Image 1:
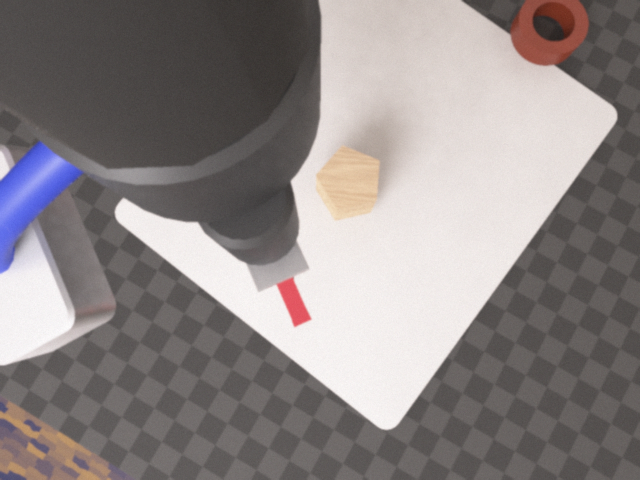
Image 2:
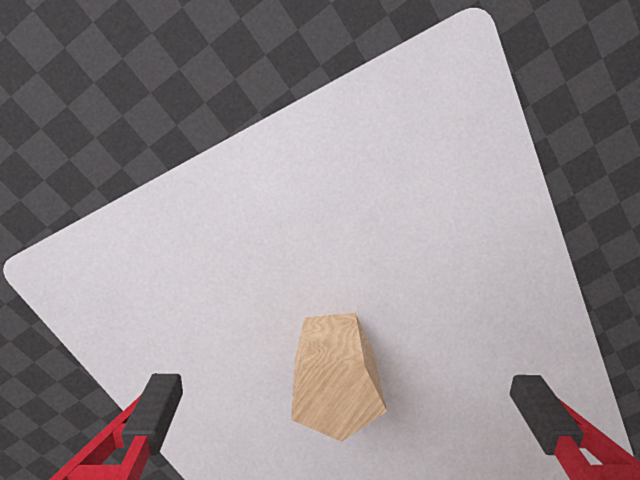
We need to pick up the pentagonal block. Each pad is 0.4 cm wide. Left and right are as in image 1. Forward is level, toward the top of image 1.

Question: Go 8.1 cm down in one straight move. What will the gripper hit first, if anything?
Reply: Nothing
